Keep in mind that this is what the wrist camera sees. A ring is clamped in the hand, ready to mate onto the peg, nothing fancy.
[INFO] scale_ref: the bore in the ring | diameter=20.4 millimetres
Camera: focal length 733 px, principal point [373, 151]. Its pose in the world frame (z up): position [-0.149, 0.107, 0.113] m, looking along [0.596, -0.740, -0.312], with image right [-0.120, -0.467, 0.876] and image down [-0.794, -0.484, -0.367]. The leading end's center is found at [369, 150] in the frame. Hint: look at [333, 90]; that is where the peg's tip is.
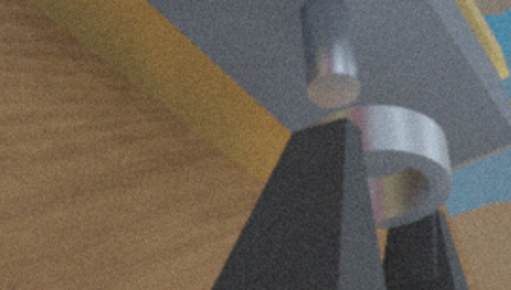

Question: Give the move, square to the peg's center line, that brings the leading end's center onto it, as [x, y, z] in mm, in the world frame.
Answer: [0.0, 2.4, -4.6]
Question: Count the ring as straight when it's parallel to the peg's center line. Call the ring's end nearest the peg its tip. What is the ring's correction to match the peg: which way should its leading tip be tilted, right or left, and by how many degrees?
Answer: Left, 3 degrees
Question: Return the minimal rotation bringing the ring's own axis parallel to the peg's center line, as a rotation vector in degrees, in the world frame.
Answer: [0, 4, -2]
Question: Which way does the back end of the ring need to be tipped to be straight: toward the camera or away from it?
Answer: The back end needs to be tipped toward the camera.
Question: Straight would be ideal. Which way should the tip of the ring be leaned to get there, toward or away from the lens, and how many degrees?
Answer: Away from the lens, 4°
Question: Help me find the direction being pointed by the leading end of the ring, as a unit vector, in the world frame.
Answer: [1.00, 0.04, 0.07]
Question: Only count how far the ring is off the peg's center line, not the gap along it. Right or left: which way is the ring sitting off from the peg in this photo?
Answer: right
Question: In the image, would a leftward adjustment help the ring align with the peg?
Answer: Yes
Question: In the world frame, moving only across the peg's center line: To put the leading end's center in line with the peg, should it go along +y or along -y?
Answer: +y
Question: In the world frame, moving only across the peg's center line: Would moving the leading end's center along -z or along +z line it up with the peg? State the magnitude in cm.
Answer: -z, 0.46 cm
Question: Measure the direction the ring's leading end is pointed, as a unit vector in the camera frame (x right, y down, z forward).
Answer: [-0.07, -0.84, 0.54]
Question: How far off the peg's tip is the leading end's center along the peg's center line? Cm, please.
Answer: 1.52 cm
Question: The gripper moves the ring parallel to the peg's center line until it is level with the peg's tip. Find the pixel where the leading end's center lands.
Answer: [360, 88]
